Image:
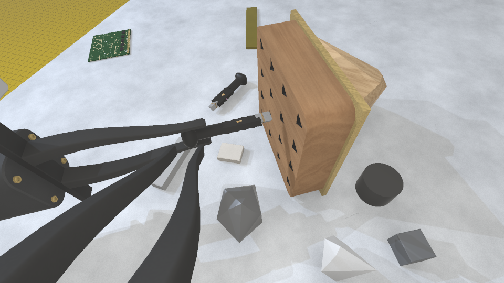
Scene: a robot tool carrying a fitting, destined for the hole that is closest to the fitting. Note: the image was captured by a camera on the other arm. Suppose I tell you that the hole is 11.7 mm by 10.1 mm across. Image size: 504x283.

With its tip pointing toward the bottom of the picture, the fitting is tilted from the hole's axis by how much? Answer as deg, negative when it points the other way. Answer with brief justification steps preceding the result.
Tip at (270, 117)
50 mm back along its center line: (211, 130)
If it were straight, that would be at (211, 130)
The difference has a component of 0.0 px toward the bottom of the picture
At about 1.23 px/mm, that's 0.0 / 1.23 = 0.0 mm
Its tail end leans asin(0.0 / 50) = 0° that way
Final answer: 0

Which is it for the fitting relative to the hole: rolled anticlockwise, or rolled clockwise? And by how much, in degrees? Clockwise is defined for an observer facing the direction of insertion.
Unclear from this view: somewhere between 16° anticlockwise and 57° anticlockwise. I'd look again from closer, or from another side.

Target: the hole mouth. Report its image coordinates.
(281, 117)

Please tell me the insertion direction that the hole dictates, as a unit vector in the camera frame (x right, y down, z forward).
[0.97, -0.23, 0.11]

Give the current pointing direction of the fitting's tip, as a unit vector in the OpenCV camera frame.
[0.97, -0.23, 0.11]

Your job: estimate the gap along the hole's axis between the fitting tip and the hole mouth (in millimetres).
9.7

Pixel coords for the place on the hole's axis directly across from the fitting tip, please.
(270, 120)

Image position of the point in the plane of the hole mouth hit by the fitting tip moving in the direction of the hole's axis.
(281, 114)
